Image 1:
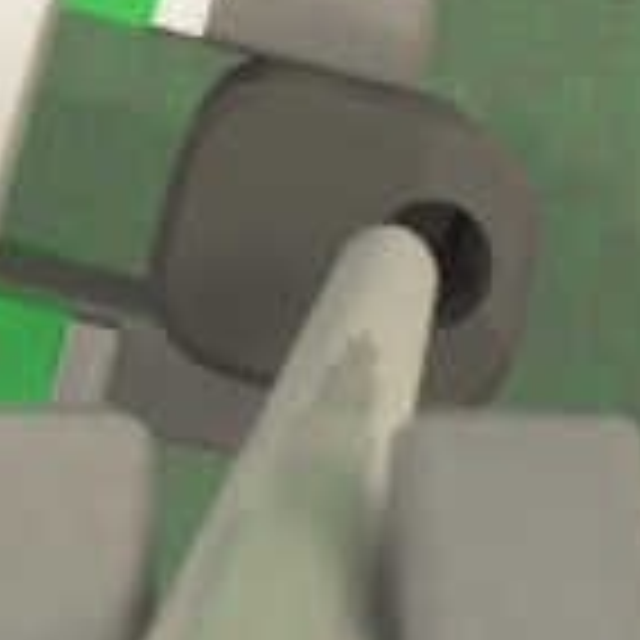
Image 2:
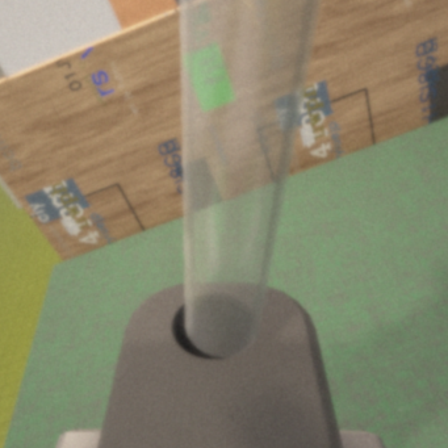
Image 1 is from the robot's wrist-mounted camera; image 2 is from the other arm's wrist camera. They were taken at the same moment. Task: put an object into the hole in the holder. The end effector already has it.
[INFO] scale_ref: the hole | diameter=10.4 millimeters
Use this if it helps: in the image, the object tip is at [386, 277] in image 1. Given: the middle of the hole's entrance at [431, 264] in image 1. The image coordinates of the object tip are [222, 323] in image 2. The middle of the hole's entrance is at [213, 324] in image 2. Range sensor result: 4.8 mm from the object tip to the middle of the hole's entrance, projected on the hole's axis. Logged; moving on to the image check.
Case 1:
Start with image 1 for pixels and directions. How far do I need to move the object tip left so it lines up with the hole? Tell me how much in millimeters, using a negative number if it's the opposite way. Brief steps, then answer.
Tip at [386, 277], hole at [431, 264]
Gap along the axis ≈ 4.8 mm
Pushed straight in, it lands at [382, 265]
Its miss has a component of 49.3 px left
Scale that way ≈ 11.79 px/mm
Offset = 49.3 / 11.79 = 4.2 mm
Answer: -4.2
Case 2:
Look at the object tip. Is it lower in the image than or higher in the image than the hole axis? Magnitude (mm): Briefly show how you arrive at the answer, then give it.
Tip at [386, 277], hole at [431, 264]
Gap along the axis ≈ 4.8 mm
Pushed straight in, it lands at [382, 265]
Its miss has a component of 0.9 px down in the image
Scale that way ≈ 12.6 px/mm
Offset = 0.9 / 12.6 = 0.1 mm
Answer: Lower, 0.1 mm
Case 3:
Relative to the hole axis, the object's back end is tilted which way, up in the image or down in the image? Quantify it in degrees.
0°
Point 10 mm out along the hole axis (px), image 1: [444, 290]
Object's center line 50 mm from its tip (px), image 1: [309, 507]
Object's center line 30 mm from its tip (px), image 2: [244, 64]
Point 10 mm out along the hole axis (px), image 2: [212, 264]
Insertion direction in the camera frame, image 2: [0.00, 0.83, 0.56]
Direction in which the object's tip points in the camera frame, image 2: [-0.04, 0.75, 0.66]
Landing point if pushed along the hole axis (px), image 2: [222, 351]
